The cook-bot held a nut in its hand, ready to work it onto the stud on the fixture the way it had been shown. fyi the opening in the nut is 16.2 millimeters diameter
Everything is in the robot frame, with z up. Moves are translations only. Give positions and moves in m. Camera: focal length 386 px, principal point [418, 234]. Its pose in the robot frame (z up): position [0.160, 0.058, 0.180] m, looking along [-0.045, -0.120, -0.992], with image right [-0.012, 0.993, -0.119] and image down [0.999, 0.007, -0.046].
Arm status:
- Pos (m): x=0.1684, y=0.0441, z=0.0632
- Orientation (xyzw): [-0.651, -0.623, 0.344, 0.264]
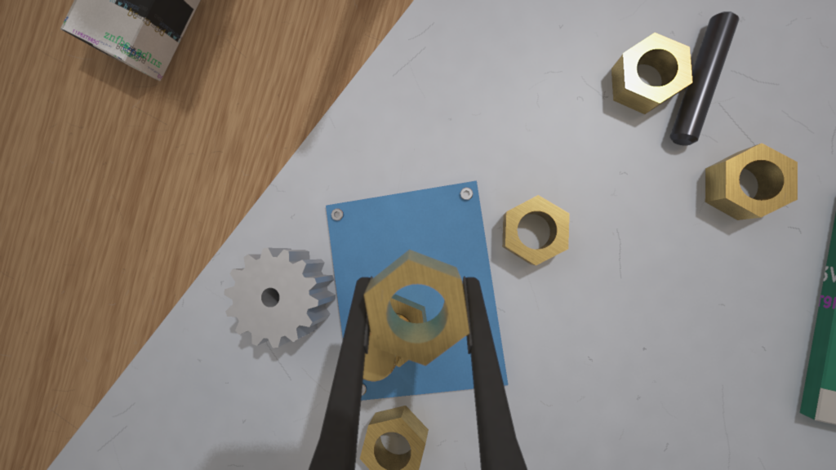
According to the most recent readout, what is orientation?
[-0.651, -0.623, 0.344, 0.264]
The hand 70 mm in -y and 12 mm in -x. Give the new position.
x=0.1564, y=-0.0259, z=0.0632
